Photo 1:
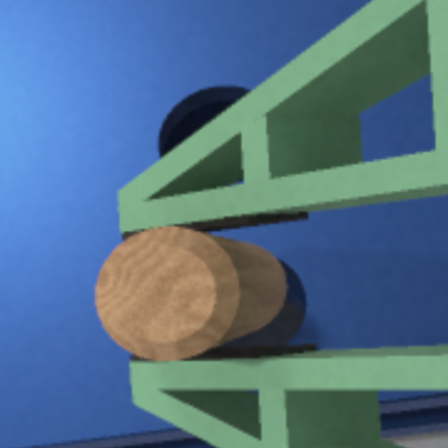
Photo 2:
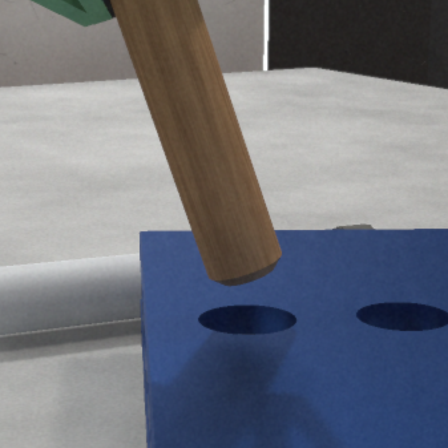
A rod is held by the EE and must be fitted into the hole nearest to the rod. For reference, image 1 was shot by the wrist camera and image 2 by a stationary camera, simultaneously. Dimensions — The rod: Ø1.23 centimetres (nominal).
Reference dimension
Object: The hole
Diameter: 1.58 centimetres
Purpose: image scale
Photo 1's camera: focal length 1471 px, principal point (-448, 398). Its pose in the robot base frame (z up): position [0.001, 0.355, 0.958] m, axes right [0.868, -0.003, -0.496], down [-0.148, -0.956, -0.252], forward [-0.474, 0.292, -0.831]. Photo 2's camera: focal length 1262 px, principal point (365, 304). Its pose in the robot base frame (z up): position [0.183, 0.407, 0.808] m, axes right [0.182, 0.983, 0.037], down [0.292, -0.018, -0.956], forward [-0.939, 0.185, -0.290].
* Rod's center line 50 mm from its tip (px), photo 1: (193, 291)
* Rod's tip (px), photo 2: (248, 275)
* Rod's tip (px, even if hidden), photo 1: (236, 288)
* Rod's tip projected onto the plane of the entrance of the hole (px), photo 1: (242, 304)
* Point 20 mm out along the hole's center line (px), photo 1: (225, 257)
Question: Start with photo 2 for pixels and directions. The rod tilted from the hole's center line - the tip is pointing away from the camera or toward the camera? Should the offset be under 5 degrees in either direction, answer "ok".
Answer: ok
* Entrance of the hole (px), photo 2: (247, 319)
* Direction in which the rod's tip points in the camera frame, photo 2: [0.29, 0.91, 0.31]
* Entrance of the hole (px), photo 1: (242, 305)
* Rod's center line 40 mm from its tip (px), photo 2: (164, 29)
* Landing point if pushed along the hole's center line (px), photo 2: (248, 319)
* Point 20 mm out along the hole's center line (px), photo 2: (248, 197)
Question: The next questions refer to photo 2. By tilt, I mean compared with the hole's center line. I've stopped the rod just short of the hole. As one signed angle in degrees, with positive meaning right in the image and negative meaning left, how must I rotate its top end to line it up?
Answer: 19°
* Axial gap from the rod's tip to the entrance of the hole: 7.4 mm
